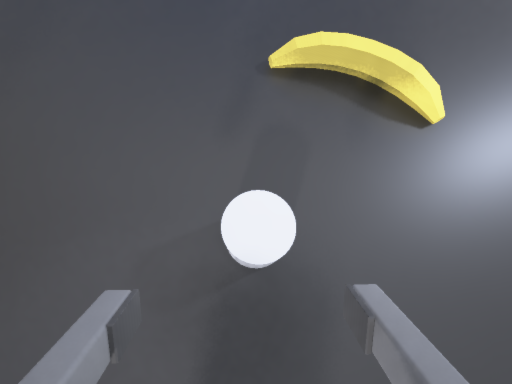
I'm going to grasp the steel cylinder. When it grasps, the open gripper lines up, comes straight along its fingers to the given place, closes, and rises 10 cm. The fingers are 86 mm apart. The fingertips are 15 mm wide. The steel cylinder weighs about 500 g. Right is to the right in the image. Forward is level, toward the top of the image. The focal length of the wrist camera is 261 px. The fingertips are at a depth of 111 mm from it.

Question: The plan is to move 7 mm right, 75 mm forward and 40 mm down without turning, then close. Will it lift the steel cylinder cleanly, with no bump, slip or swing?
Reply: No

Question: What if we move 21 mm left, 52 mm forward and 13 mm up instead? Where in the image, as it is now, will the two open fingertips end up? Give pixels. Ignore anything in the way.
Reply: (96, 177) and (294, 176)

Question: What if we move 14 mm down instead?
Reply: (151, 302) and (333, 297)

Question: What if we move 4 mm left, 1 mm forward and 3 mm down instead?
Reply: (134, 301) and (331, 296)

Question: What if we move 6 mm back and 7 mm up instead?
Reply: (131, 322) and (351, 316)

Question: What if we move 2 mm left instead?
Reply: (135, 304) and (338, 299)

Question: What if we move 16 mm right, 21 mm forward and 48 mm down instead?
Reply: (200, 262) and (337, 259)
